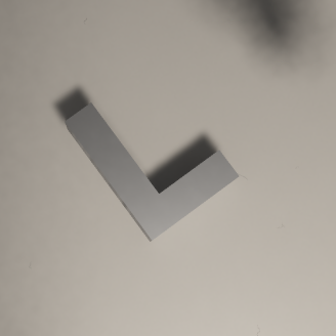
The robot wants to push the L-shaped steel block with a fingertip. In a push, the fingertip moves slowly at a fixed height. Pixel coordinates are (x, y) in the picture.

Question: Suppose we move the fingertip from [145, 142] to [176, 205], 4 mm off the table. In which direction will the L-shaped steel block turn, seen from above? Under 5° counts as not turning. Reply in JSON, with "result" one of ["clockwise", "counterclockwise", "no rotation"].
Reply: {"result": "clockwise"}
